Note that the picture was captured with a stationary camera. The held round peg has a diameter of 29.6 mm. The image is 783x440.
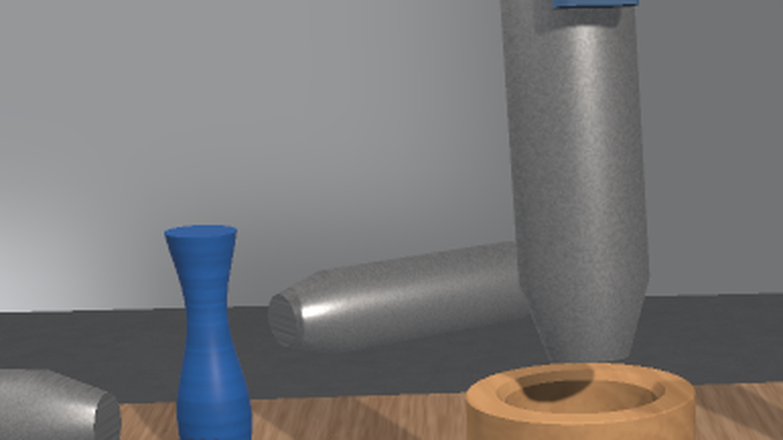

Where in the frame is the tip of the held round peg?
[589, 358]
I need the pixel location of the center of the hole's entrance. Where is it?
[581, 390]
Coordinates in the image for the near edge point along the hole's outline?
[581, 411]
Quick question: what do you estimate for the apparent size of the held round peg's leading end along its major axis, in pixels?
79 px
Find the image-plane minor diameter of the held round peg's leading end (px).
10 px
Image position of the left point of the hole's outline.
[504, 392]
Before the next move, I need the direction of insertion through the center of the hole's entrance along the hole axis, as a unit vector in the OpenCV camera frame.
[-0.01, 0.96, 0.27]
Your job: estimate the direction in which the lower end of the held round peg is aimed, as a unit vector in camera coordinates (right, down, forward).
[0.04, 0.99, 0.15]
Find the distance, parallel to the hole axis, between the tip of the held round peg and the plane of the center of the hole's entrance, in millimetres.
8 mm
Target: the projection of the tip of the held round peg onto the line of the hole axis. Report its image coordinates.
[580, 358]
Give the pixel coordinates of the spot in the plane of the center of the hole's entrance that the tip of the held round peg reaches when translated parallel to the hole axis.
[589, 390]
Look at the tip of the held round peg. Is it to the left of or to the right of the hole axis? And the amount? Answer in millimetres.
Right, 2 mm
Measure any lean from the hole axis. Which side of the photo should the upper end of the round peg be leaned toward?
The right.
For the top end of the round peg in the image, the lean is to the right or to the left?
left
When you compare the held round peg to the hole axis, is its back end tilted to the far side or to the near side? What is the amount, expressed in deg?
Far side, 7°
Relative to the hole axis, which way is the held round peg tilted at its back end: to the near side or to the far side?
Far side
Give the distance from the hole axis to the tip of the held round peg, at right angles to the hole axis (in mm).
2 mm
